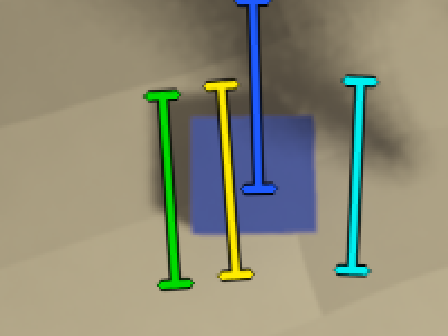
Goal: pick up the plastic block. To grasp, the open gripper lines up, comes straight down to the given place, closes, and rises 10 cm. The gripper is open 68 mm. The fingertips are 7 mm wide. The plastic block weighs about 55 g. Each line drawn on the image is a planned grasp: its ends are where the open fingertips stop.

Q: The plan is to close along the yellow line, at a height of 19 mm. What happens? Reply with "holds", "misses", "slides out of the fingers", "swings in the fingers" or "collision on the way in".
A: holds
